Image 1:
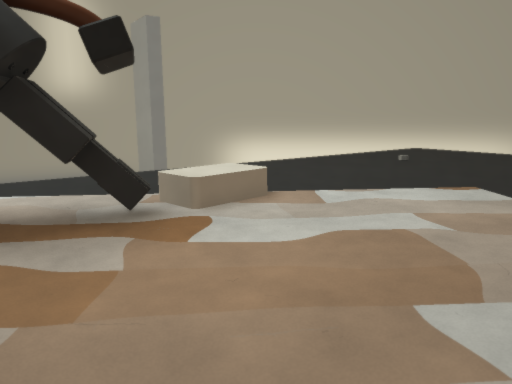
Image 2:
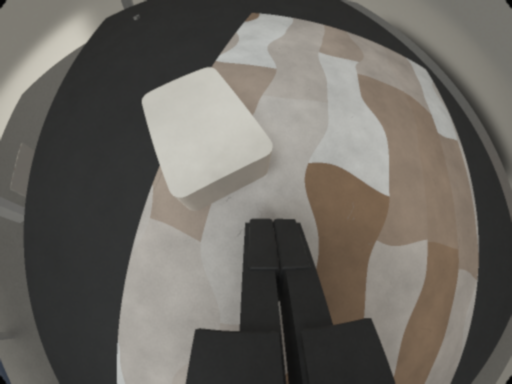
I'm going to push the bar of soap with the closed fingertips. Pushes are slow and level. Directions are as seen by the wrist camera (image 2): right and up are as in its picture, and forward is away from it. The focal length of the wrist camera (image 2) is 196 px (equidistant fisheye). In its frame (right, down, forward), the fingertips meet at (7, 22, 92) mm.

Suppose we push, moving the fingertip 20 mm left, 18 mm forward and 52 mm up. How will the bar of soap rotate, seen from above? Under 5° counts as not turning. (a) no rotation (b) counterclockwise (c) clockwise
b
